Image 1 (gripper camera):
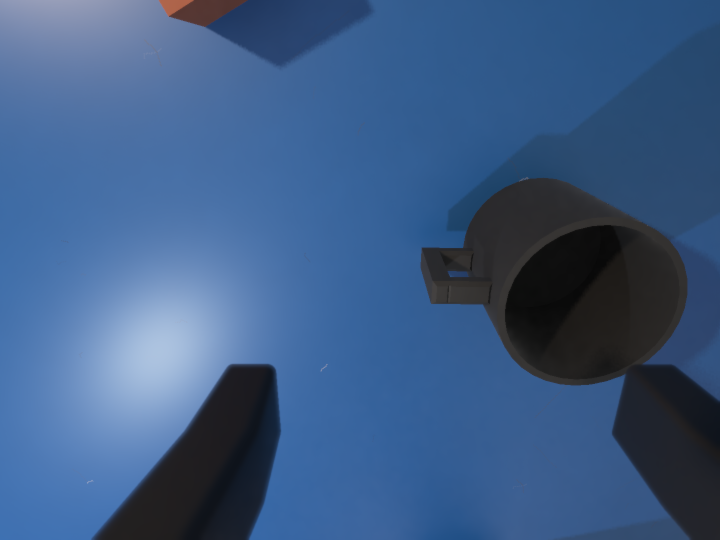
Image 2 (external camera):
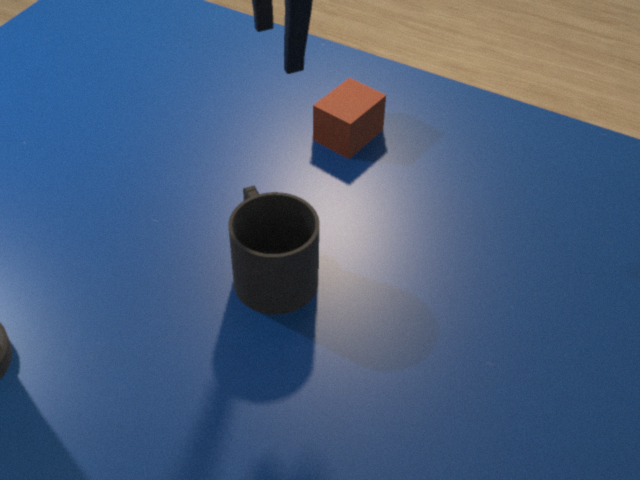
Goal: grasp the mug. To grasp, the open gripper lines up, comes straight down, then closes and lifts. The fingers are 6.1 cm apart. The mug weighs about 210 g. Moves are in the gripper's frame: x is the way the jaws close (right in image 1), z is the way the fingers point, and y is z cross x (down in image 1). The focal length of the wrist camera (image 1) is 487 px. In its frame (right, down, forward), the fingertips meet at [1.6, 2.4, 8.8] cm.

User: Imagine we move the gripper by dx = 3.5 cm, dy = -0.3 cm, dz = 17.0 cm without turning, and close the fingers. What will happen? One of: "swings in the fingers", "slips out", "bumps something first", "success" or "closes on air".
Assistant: bumps something first

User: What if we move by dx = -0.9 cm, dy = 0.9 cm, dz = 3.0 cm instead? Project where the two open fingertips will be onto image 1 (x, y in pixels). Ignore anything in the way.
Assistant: [263, 354] and [515, 355]
